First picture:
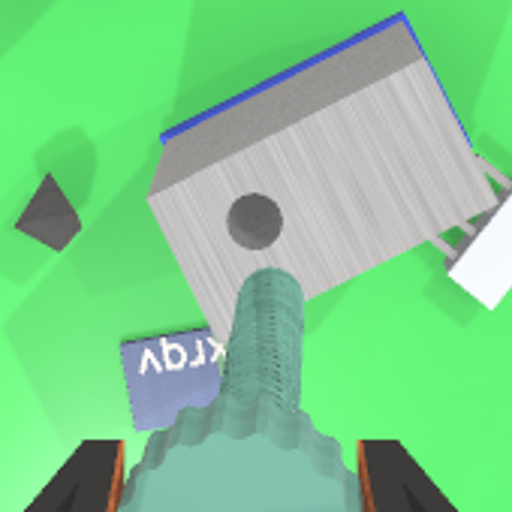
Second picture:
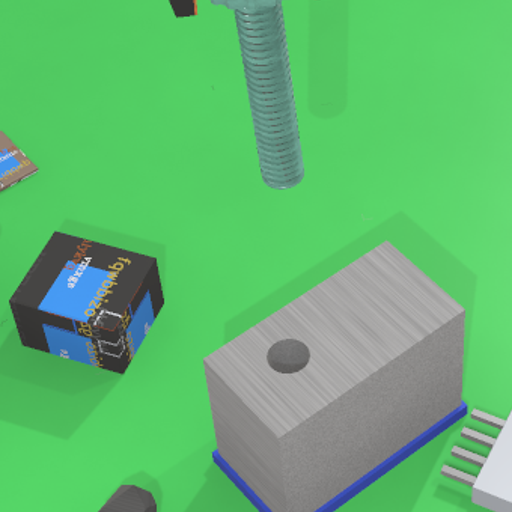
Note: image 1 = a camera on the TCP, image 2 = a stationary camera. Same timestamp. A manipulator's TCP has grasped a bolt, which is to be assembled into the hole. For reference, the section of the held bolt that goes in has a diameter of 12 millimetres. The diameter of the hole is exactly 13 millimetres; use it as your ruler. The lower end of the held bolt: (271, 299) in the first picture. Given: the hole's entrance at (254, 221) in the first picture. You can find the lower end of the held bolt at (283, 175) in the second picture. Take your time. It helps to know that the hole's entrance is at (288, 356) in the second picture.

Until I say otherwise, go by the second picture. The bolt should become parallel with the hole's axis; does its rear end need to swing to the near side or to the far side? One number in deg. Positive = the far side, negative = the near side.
-1
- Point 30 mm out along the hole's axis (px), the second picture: (282, 292)

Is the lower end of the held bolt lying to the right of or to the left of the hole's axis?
Right

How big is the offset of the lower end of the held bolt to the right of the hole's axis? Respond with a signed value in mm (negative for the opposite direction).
3.3
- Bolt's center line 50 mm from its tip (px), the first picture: (254, 439)
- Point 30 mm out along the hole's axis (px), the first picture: (251, 270)

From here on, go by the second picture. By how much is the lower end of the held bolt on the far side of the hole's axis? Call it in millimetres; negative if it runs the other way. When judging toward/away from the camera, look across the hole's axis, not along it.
9.6

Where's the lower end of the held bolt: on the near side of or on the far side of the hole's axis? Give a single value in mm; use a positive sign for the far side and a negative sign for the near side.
9.6

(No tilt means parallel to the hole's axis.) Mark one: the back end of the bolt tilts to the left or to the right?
left

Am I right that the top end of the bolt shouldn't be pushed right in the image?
No
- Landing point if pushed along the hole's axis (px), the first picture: (273, 181)
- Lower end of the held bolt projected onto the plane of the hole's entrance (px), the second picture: (296, 329)
